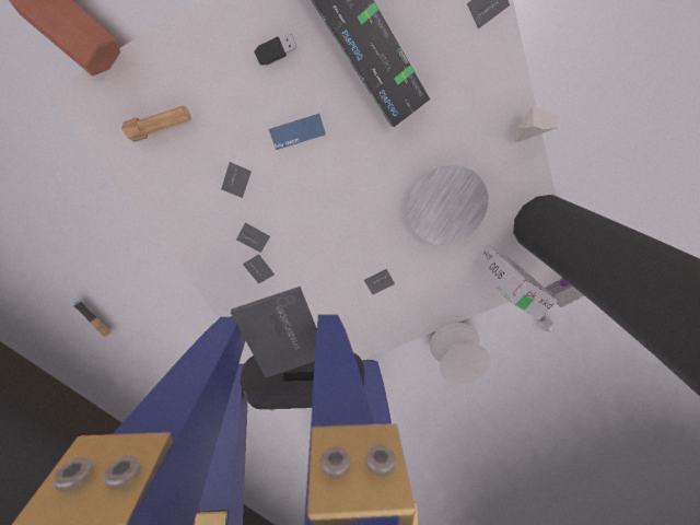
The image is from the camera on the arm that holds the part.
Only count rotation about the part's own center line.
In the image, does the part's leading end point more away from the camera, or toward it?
Away
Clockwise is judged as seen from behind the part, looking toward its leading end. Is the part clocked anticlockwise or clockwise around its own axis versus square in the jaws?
Anticlockwise
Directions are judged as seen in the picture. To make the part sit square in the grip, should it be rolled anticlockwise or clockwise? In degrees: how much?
Clockwise, 9.1 deg
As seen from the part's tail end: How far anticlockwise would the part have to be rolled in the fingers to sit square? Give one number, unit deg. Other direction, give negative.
-9.1
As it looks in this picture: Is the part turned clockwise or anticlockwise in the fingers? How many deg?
Anticlockwise, 9.1 deg
